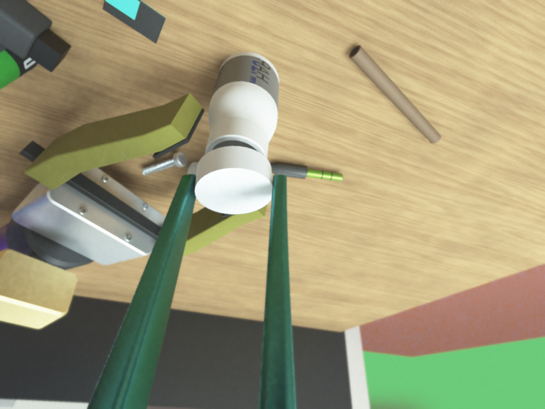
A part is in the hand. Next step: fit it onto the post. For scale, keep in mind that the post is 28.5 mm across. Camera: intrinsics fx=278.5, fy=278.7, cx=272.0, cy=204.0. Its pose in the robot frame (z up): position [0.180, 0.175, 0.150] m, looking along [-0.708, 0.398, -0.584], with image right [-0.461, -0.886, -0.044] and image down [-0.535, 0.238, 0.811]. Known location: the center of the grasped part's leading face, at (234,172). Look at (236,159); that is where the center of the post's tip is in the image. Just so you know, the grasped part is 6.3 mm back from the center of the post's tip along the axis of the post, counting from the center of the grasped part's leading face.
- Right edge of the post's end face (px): (264,165)
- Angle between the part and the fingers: 7.7°
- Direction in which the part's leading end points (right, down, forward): [-0.08, -0.83, 0.55]
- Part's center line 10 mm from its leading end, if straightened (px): (232,189)
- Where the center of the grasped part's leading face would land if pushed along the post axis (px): (236,162)

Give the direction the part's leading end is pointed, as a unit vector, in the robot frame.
[0.10, 0.09, -0.99]

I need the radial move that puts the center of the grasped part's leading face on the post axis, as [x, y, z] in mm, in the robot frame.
[1.4, -0.7, 0.0]

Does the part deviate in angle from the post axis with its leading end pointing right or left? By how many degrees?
7.5° left

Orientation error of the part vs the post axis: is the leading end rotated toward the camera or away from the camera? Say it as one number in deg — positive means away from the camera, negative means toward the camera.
-1.0

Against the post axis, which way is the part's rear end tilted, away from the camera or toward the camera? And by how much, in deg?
1.0° away
